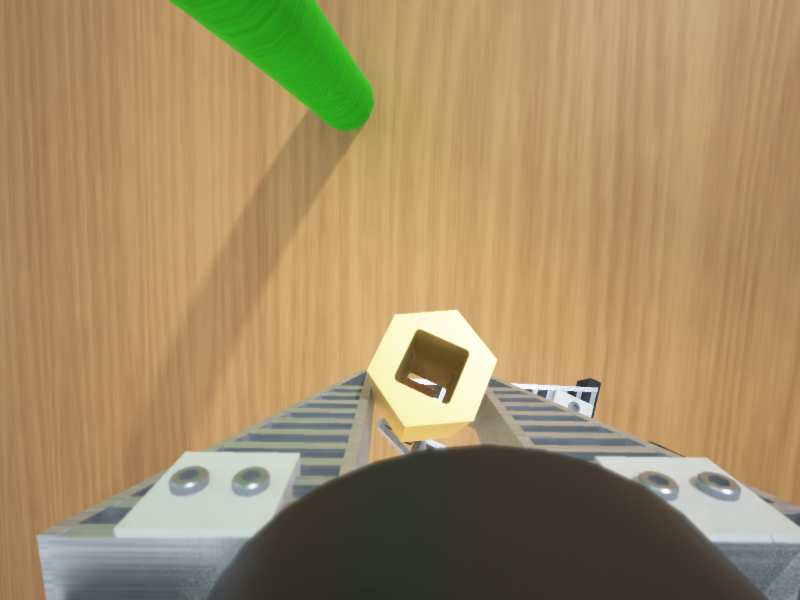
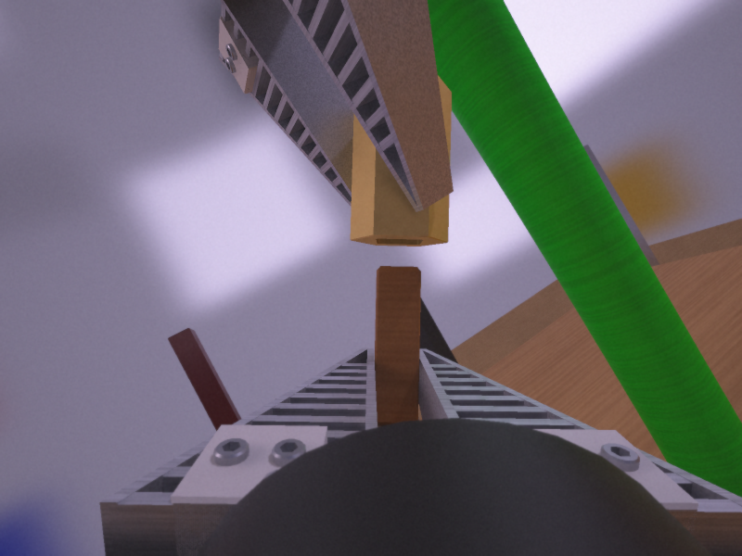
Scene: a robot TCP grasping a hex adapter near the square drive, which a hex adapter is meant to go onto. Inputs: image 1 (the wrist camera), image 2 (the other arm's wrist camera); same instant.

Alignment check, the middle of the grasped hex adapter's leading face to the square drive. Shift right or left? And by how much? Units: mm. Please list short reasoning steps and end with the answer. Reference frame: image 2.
Leading end at (399, 241), square drive at (398, 267)
Gap along the axis ≈ 7.3 mm
Pushed straight on, it lands at (398, 266)
Its miss has a component of 0.3 px right
Scale that way ≈ 3.4 px/mm
Offset = 0.3 / 3.4 = 0.1 mm
So: Left, 0.1 mm

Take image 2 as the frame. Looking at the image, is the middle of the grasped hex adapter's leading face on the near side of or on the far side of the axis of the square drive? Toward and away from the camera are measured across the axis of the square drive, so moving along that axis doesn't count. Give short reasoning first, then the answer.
Leading end at (399, 241), square drive at (398, 267)
Gap along the axis ≈ 7.3 mm
Pushed straight on, it lands at (398, 266)
Its miss has a component of 0.4 px to the near side
Scale that way ≈ 0.16 px/mm
Offset = 0.4 / 0.16 = 2.5 mm
So: Near side
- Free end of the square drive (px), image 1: (411, 399)
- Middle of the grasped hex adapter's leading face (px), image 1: (419, 399)
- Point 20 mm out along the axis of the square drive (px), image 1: (414, 388)
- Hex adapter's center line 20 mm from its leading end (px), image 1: (424, 386)
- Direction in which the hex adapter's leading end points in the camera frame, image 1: [-0.02, 0.39, 0.92]
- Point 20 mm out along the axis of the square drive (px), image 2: (399, 200)
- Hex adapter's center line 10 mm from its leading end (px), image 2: (399, 207)
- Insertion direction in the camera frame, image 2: [-0.02, 1.00, -0.02]
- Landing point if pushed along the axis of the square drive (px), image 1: (418, 402)
